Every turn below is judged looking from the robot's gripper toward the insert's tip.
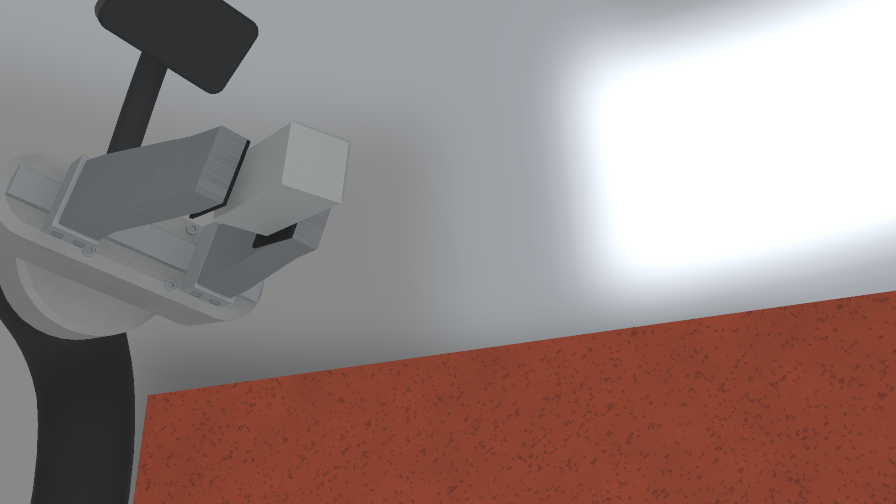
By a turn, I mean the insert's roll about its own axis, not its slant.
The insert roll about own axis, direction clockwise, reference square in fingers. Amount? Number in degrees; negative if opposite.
+10
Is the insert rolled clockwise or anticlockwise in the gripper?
clockwise
